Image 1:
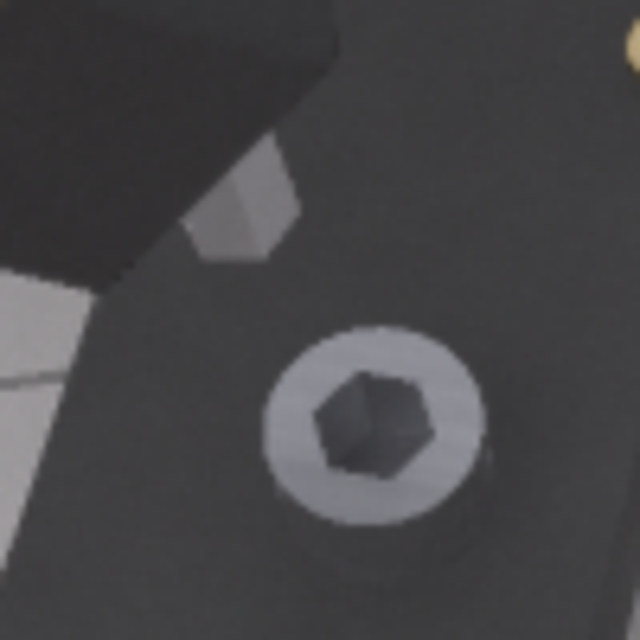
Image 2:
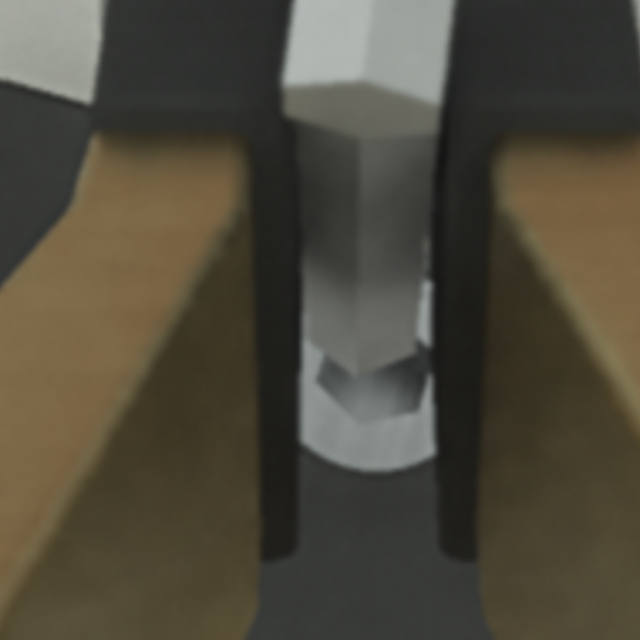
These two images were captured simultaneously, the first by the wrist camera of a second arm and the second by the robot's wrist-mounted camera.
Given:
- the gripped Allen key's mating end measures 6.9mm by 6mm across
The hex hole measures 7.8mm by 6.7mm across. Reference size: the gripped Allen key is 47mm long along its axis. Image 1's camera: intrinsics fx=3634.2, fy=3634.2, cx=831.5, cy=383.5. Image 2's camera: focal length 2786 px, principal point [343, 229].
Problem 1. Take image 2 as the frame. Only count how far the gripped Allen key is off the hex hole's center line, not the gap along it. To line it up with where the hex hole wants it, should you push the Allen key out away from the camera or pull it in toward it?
Push out

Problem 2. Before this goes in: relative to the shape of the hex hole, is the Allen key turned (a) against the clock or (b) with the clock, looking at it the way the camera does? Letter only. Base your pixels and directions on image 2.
a

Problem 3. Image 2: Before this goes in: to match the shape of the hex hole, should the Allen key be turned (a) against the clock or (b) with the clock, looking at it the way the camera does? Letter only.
b

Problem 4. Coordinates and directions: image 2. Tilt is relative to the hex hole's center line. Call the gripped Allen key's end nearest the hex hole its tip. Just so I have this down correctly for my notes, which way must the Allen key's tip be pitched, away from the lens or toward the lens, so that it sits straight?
Toward

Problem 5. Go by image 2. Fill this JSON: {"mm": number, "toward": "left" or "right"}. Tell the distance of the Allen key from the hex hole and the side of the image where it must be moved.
{"mm": 1, "toward": "right"}

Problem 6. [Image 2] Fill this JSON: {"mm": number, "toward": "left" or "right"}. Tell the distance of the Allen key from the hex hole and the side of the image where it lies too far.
{"mm": 1, "toward": "left"}

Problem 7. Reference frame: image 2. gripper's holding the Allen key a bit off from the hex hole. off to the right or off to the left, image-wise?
to the left
